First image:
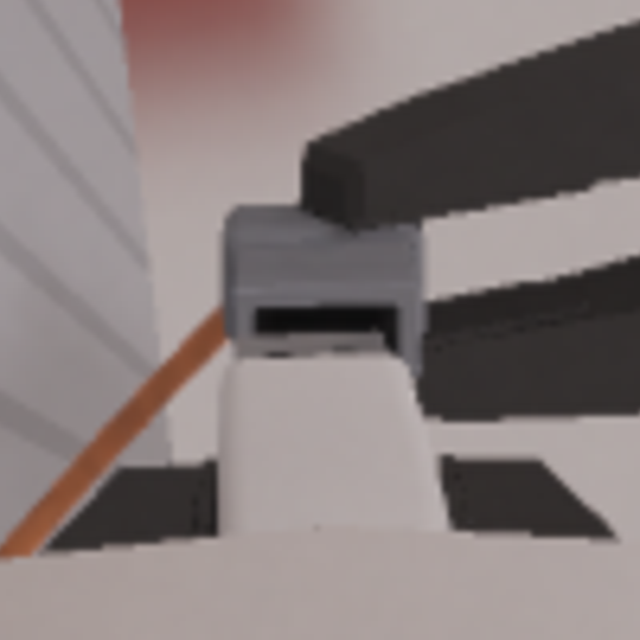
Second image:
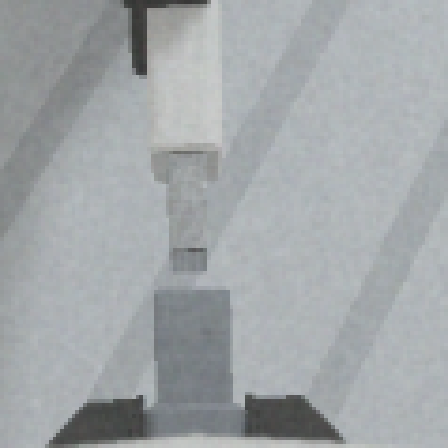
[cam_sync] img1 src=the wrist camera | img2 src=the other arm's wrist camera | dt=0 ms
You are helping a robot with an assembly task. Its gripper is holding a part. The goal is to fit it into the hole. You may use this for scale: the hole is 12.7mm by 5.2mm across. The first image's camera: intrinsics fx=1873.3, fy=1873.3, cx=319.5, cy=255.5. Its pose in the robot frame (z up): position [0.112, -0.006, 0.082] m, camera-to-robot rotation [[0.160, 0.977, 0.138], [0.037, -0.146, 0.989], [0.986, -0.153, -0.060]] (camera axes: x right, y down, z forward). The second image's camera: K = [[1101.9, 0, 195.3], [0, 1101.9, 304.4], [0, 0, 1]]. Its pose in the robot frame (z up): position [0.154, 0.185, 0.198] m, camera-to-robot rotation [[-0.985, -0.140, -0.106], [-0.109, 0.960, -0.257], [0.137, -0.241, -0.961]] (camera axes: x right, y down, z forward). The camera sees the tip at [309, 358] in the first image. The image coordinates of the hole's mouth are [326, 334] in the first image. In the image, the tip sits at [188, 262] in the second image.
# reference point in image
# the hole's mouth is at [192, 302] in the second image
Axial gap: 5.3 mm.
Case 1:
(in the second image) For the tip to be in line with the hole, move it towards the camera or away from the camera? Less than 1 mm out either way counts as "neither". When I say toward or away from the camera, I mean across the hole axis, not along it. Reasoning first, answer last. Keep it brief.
The second image: tip at [188, 262], hole at [192, 302]
The first image: tip at [309, 358], hole at [326, 334]
Let g be the gap along the axis, d the offset away from the second image's camera, and s the offset to the right in the second image
s ≈ -0.3 mm
In the second image it looks 4.8 mm out along the axis: 0.98 g - 0.21 d = 4.8
In the first image it looks -1.6 mm across the axis (right is positive): -1.0 d + 0.03 s = -1.6
Solving: g = 5.2 mm, d = 1.6 mm
So: Towards
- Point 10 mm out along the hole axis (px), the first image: [329, 373]
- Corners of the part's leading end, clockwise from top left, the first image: [235, 335], [381, 329], [382, 381], [237, 386]
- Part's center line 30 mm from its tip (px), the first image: [326, 504]
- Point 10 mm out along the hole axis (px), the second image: [190, 221]
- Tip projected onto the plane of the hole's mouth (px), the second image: [189, 305]
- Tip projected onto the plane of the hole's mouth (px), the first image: [308, 338]
